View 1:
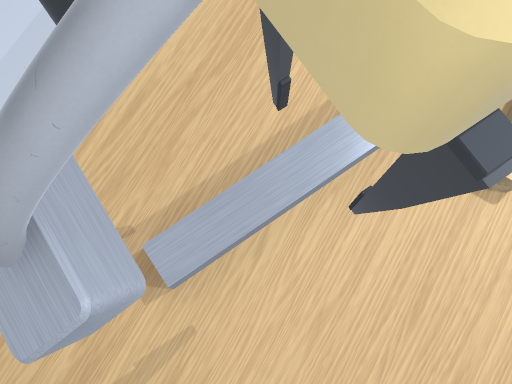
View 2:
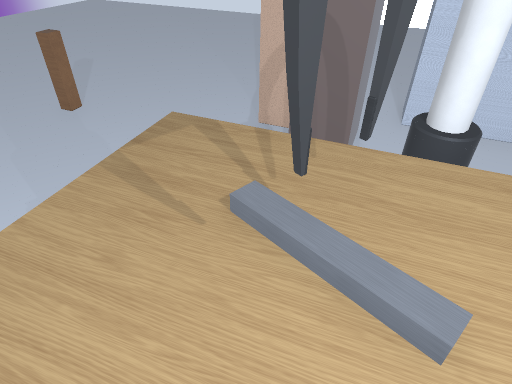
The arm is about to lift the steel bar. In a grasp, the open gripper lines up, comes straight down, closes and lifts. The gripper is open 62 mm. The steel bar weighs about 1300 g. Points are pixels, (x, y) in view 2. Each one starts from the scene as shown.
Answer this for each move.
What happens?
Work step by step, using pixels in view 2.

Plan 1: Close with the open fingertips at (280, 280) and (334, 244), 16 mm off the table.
Way in: a finger hits the steel bar at (334, 236).
Answer: A finger hits the steel bar on the way in.

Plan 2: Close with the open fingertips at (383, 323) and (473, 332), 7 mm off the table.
Way in: clear.
The fingers overlap it by 15 mm from their tips.
They meet a corner or a slope.
That's too steep for friction to hold.
Answer: It slips out as the fingers close.

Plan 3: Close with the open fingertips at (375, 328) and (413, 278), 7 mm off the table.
Way in: clear.
The fingers overlap it by 15 mm from their tips.
Width at the pads: 34 mm
Once gripped, the pads press on it head-on.
Weight: about 1300 g
Center of mass: (327, 252), 65 mm horizontally from the middle of where it's gripped
That's more twist than the pads can resist.
Answer: It swings in the fingers, since they grip too far from its center of mass.

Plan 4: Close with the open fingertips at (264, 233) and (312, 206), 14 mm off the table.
Way in: clear.
The fingers overlap it by 8 mm from their tips.
Width at the pads: 35 mm
Once gripped, the pads press on it head-on.
Weight: about 1300 g
Center of mass: (327, 252), 49 mm horizontally from the middle of where it's gripped
That's more twist than the pads can resist.
Answer: It swings in the fingers, since they grip too far from its center of mass.

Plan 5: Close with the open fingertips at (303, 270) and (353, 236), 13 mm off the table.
Way in: clear.
The fingers overlap it by 9 mm from their tips.
Width at the pads: 34 mm
Once gripped, the pads press on it about 5° from head-on.
Weight: about 1300 g
Center of mass: (327, 252), 2 mm horizontally from the middle of where it's gripped
The pads can hold that.
Answer: It's held firmly, and lifts cleanly.
